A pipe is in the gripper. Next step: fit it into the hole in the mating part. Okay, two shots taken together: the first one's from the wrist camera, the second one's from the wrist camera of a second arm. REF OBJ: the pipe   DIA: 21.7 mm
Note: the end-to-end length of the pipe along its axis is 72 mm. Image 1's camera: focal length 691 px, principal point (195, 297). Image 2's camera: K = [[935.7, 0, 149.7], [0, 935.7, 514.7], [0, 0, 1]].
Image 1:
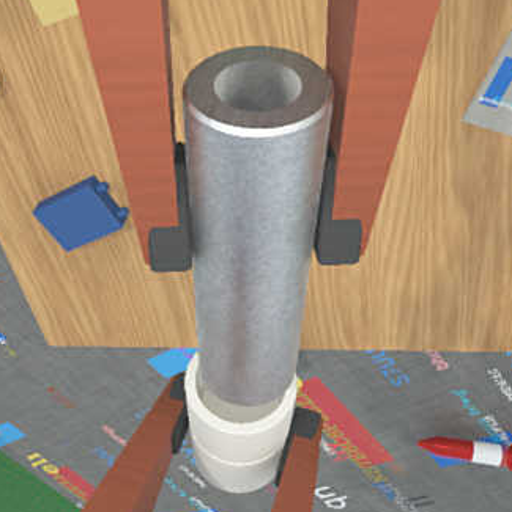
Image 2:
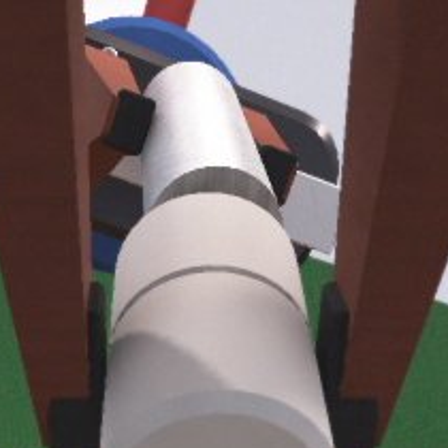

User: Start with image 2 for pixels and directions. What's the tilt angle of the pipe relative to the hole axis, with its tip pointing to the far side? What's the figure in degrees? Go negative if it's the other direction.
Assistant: -6
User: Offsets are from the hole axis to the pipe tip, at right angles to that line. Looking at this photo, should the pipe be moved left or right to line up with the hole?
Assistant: It should be moved left.
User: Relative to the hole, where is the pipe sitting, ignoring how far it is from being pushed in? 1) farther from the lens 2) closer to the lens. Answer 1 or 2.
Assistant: 2
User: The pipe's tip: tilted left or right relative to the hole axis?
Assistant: right
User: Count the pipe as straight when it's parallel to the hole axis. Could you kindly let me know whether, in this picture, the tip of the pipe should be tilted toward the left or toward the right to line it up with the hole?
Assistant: The tip should be tilted toward the left.
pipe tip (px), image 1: (247, 364)
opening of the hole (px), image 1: (240, 380)
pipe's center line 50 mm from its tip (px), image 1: (253, 200)
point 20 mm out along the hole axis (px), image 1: (242, 340)
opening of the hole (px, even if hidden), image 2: (205, 278)
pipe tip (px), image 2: (214, 236)
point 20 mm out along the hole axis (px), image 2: (202, 217)
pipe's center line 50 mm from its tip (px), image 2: (195, 144)
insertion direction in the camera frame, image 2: [-0.02, 0.69, -0.73]
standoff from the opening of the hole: 11 mm
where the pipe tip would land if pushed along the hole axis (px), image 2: (216, 273)
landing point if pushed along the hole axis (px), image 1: (246, 385)
